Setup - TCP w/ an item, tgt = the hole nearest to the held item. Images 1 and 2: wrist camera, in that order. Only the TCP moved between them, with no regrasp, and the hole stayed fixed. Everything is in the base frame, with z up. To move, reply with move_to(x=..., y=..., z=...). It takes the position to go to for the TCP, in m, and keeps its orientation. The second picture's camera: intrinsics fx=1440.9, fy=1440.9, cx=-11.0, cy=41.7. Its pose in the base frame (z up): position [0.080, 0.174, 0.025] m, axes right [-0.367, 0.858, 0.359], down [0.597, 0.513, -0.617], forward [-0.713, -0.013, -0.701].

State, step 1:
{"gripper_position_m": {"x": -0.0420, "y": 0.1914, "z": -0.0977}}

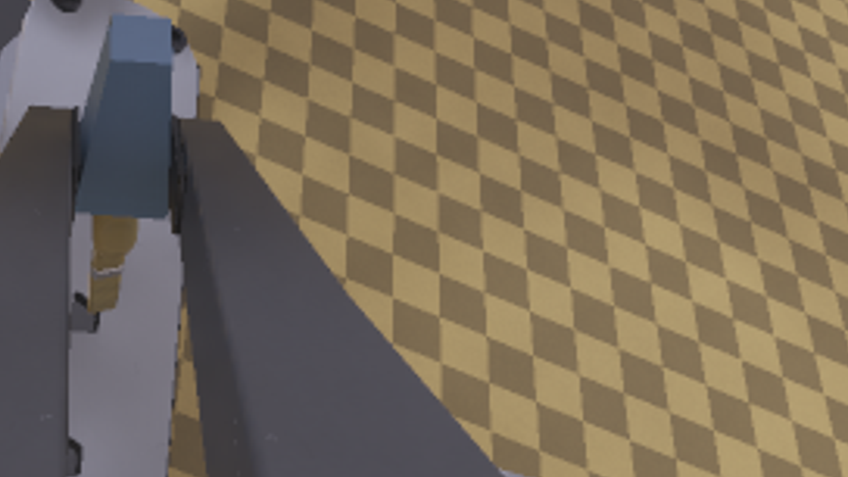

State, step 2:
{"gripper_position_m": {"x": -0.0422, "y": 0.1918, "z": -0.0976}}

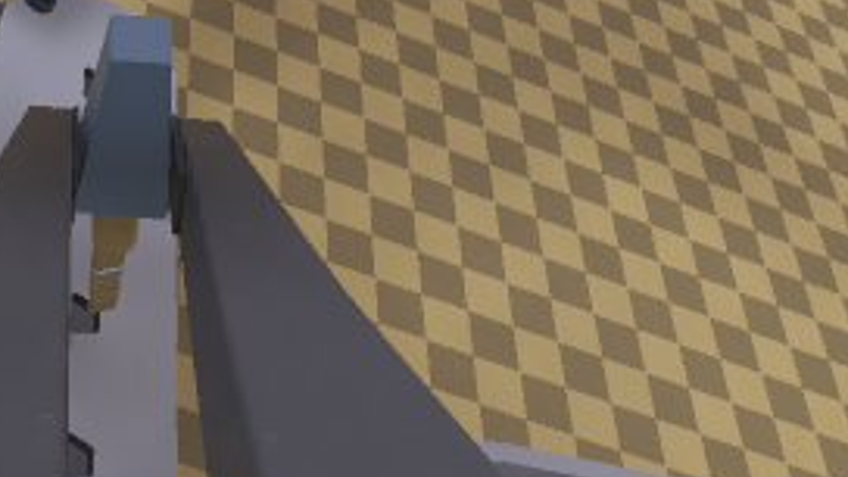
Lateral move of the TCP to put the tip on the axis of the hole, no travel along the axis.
move_to(x=-0.0423, y=0.1918, z=-0.0976)

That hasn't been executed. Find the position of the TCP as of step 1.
{"x": -0.0420, "y": 0.1914, "z": -0.0977}

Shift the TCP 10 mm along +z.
move_to(x=-0.0422, y=0.1918, z=-0.0876)
